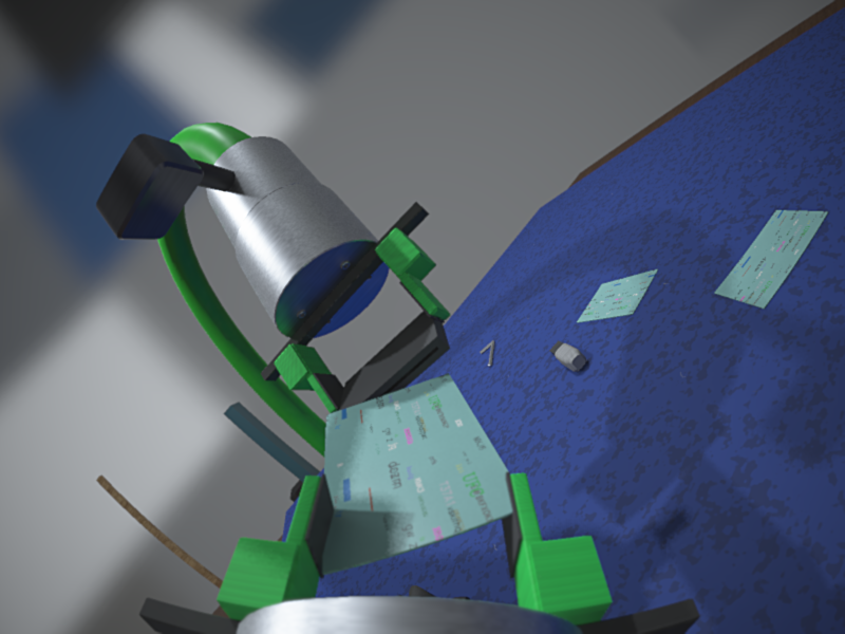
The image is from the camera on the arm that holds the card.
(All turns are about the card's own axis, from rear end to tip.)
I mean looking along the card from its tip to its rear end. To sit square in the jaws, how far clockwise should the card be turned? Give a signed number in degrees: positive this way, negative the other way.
-14.8
